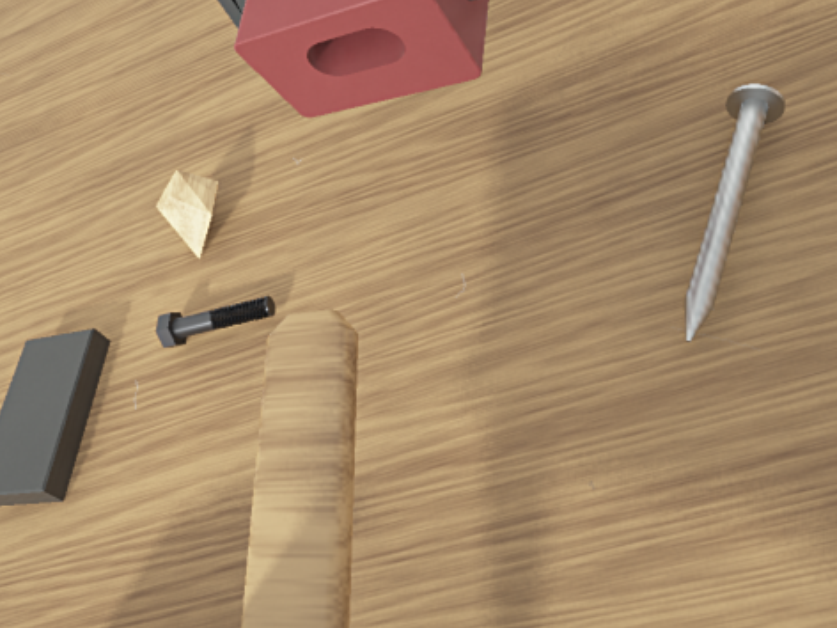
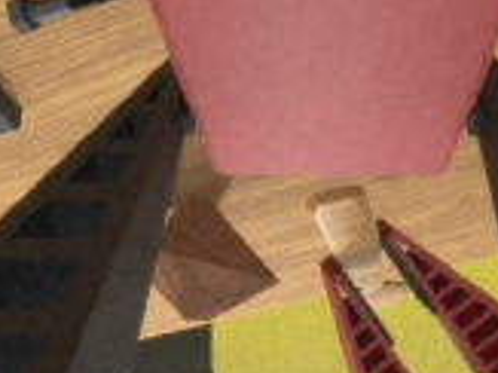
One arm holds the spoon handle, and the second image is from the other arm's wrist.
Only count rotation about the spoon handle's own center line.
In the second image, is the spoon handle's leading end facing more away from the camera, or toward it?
Toward
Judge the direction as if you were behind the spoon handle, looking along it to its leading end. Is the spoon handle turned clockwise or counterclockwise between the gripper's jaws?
Counterclockwise
